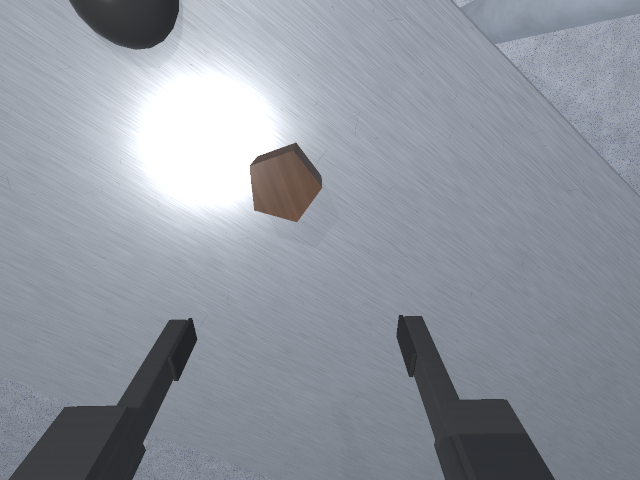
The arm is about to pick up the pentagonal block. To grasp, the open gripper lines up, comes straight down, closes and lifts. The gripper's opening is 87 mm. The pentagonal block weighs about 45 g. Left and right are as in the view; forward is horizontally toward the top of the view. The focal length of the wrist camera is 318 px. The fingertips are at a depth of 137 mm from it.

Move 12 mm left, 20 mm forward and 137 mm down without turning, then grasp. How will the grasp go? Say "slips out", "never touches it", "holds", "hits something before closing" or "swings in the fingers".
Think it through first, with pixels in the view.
Open fingertips: [234, 187] and [345, 186]
Their height above the table: 29 mm
Way in: clear.
The fingers overlap it by 6 mm from their tips.
Width at the pads: 53 mm
Once gripped, the pads press on it head-on.
Weight: about 45 g
Center of mass: [285, 182], 3 mm horizontally from the middle of where it's gripped
The pads can hold that.
Answer: holds

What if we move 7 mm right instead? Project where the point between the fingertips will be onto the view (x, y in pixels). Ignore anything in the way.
[312, 326]

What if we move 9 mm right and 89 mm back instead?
[317, 450]

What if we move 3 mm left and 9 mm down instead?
[290, 313]

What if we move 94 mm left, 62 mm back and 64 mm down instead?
[169, 333]

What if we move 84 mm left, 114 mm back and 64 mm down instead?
[196, 385]

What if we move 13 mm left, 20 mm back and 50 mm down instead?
[281, 295]

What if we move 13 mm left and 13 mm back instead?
[268, 349]

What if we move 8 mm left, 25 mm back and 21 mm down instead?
[285, 336]
